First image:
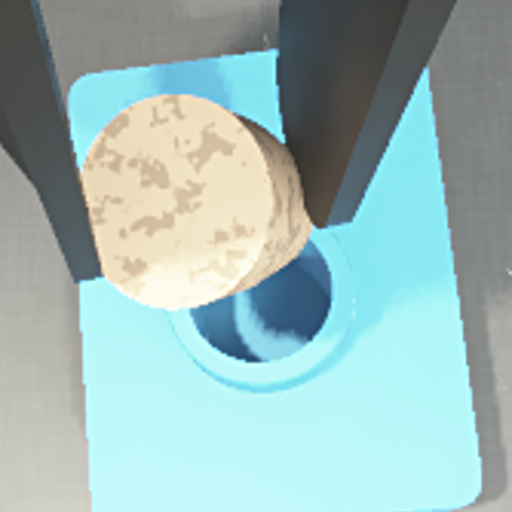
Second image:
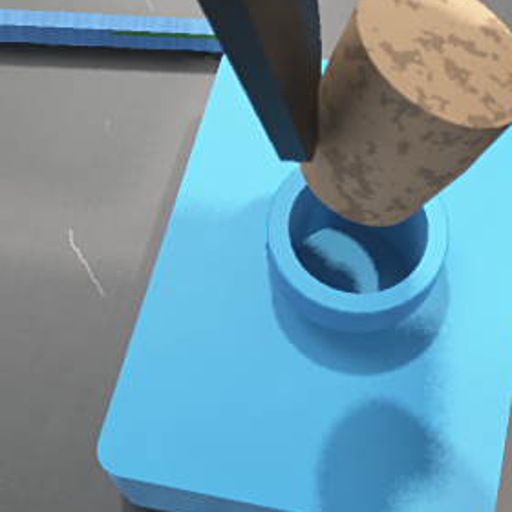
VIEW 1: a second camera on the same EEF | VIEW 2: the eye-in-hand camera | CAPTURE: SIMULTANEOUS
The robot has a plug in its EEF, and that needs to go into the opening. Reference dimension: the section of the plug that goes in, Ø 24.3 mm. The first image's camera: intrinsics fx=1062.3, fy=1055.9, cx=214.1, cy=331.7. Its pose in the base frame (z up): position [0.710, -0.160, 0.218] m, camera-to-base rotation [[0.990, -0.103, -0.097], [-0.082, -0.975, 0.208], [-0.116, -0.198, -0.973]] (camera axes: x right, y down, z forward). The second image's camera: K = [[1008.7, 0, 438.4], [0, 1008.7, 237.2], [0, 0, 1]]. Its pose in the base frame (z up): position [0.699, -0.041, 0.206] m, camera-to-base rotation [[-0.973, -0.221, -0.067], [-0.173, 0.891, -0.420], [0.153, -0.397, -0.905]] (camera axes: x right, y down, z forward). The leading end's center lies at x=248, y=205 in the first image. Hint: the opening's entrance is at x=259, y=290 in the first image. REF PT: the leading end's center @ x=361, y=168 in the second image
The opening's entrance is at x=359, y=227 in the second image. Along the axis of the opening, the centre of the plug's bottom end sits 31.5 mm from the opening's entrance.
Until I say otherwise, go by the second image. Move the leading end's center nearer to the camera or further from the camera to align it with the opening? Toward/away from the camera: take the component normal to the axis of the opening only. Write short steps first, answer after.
The second image: leading end at x=361, y=168, opening at x=359, y=227
The first image: leading end at x=248, y=205, opening at x=259, y=290
Let g be the gap along the axis, d the offset away from the second image's camera, and s the offset to the right in the second image
s ≈ -1.5 mm
In the second image it looks 8.6 mm out along the axis: 0.41 g + 0.91 d + 0.01 s = 8.6
In the first image it looks 12.2 mm out along the axis: 0.25 g - 0.95 d + 0.17 s = 12.2
Solving: g = 31.6 mm, d = -4.8 mm
So: further

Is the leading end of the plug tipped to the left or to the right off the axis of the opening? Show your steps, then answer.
Leading end at x=361, y=168
20 mm back along its center line: x=422, y=82
If it were straight, that would be at x=373, y=98
The difference has a component of 45.5 px to the right
At about 7.57 px/mm, that's 45.5 / 7.57 = 6.0 mm
Its upper end leans asin(6.0 / 20) = 17° that way, so its leading end points to the left
So: left

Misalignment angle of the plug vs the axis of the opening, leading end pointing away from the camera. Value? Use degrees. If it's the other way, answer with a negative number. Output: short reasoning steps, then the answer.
Leading end at x=361, y=168
20 mm back along its center line: x=422, y=82
If it were straight, that would be at x=373, y=98
The difference has a component of 31.3 px further from the camera
At about 6.43 px/mm, that's 31.3 / 6.43 = 4.9 mm
Its upper end leans asin(4.9 / 20) = 14° that way, so its leading end points nearer to the camera
So: -14
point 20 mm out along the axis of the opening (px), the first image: x=249, y=260
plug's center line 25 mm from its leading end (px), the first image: x=177, y=202
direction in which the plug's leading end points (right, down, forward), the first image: [0.37, -0.10, 0.92]
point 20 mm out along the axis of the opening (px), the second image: x=369, y=177
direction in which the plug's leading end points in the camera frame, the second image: [-0.47, 0.53, 0.71]
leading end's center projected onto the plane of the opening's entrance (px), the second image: x=346, y=250
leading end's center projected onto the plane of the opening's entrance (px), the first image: x=264, y=262

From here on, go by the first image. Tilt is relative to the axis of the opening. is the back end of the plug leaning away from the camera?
no

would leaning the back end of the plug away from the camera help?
yes

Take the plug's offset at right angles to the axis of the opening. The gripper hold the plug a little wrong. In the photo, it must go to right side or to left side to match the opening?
Left side
